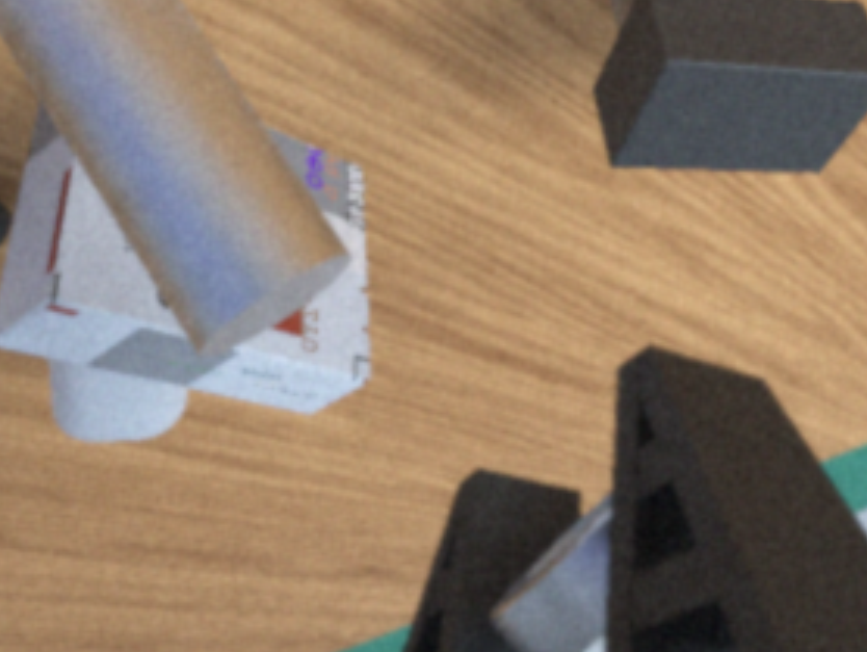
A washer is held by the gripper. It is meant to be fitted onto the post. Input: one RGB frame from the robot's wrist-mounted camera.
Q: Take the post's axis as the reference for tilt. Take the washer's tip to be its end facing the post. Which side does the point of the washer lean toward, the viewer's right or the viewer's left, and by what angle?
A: The viewer's left, 4°

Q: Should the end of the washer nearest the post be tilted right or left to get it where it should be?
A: right

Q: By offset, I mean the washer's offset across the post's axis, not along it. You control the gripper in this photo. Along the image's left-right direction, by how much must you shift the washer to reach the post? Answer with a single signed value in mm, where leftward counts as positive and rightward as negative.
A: +12.9 mm

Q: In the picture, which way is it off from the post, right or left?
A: right

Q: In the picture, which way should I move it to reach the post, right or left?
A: left

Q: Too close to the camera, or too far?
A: Too close.

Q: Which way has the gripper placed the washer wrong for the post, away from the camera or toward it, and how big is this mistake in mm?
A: Toward the camera, 6.1 mm.

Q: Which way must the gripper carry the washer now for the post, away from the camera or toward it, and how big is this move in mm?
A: Away from the camera, 6.1 mm.

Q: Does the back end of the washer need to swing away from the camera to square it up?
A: Yes
